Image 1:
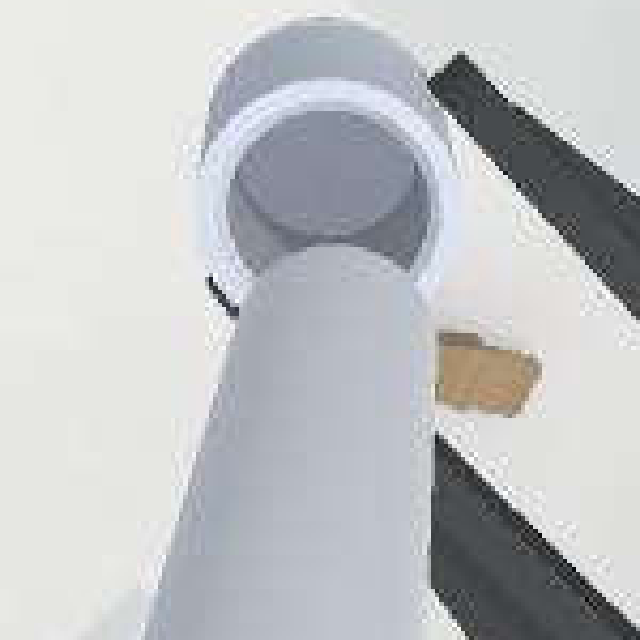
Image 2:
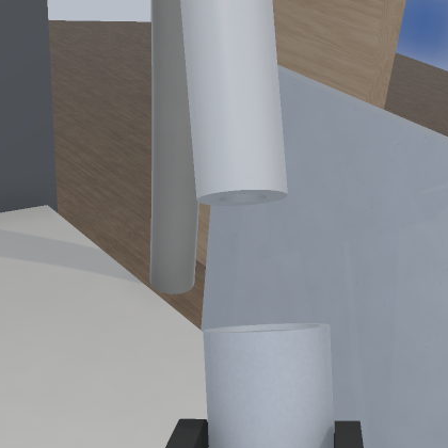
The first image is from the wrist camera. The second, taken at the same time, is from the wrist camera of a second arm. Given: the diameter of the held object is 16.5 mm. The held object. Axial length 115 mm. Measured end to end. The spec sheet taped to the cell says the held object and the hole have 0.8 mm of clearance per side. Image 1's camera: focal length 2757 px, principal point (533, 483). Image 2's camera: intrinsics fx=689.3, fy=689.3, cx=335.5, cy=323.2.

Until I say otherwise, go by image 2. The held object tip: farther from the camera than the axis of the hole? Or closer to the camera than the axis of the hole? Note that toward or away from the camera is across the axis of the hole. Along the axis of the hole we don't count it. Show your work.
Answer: Image 2: tip at (242, 198), hole at (266, 327)
Image 1: tip at (336, 343), hole at (328, 212)
Let g be the gap along the axis, d the offset away from image 2's camera, and s the offset to the right in image 2
s ≈ -3.4 mm
In image 2 it looks 23.8 mm out along the axis: 1.0 g + 0.06 d = 23.8
In image 1 it looks 0.3 mm across the axis (right is positive): -0.72 d + 0.7 s = 0.3
Solving: g = 24.0 mm, d = -3.7 mm
Answer: closer

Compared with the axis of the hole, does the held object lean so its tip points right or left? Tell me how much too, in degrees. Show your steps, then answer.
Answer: Tip at (242, 198)
30 mm back along its center line: (229, 33)
If it were straight, that would be at (234, 30)
The difference has a component of 5.7 px left
At about 5.58 px/mm, that's 5.7 / 5.58 = 1.0 mm
Its rear end leans asin(1.0 / 30) = 2° that way, so its tip points right
Answer: right, 2°

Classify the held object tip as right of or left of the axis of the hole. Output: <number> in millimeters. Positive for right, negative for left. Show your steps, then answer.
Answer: Tip at (242, 198), hole at (266, 327)
Gap along the axis ≈ 24.1 mm
Pushed straight in, it lands at (248, 329)
Its miss has a component of 18.2 px left
Scale that way ≈ 5.36 px/mm
Offset = 18.2 / 5.36 = 3.4 mm
Answer: -3.4
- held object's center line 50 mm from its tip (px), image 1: (301, 559)
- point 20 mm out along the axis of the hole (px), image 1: (330, 270)
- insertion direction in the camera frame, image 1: [-0.08, -0.33, 0.94]
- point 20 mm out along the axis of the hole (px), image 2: (262, 222)
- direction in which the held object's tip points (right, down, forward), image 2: [0.08, 1.00, 0.02]
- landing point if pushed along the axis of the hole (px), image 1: (333, 267)
